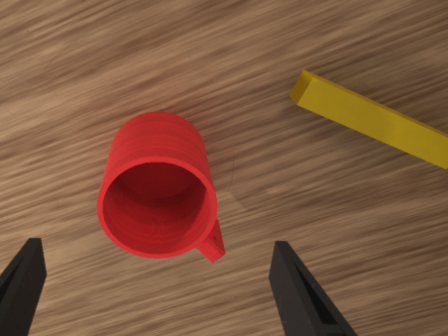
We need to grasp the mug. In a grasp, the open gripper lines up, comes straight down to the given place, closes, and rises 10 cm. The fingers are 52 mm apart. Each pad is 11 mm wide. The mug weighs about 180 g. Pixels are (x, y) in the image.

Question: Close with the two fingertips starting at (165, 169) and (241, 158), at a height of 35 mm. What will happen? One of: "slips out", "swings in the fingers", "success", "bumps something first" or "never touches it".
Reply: success
